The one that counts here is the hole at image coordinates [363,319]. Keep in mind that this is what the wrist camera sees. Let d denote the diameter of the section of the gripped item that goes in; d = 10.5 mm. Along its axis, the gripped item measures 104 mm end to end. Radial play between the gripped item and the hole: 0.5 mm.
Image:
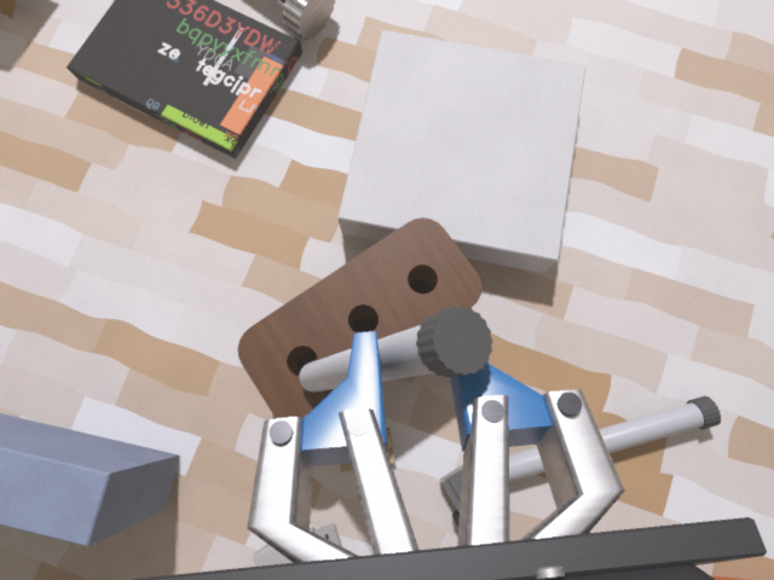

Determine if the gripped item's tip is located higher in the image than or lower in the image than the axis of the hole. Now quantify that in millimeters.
21 mm lower
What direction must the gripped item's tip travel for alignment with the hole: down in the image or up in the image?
up
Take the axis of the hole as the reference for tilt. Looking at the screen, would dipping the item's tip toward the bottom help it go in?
No
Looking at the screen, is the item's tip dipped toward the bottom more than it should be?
Yes
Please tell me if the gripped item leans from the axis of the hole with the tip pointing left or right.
left
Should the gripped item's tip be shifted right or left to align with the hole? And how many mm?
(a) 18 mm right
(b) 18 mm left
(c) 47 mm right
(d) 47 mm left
a
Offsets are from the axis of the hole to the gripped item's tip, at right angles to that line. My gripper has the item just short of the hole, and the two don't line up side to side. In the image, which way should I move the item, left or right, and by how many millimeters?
Right, 18 mm
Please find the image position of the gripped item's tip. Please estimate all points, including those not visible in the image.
(313, 377)
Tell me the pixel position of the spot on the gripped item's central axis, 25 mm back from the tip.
(334, 371)
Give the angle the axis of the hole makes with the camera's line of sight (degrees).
9
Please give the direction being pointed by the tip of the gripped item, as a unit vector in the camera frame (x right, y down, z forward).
[-0.39, 0.22, 0.89]
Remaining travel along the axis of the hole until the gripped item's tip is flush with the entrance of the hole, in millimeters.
Can't tell exactly when looking along the axis: about 0 to 17 mm. A side view would settle it.
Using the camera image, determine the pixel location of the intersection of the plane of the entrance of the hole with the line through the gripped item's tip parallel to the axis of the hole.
(314, 377)
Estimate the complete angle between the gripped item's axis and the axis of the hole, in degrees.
24
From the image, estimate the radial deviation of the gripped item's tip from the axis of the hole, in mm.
28
